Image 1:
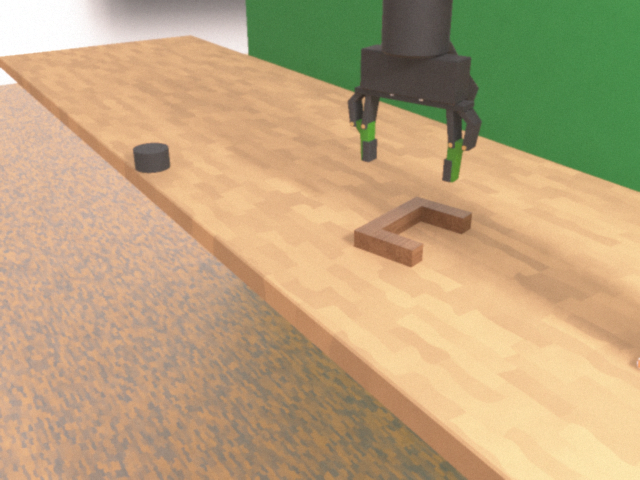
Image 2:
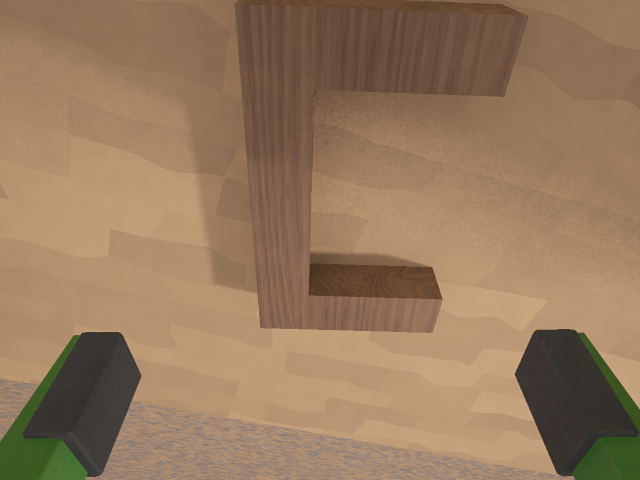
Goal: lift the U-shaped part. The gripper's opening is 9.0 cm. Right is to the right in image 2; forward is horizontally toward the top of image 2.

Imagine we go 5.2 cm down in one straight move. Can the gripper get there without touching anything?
Yes
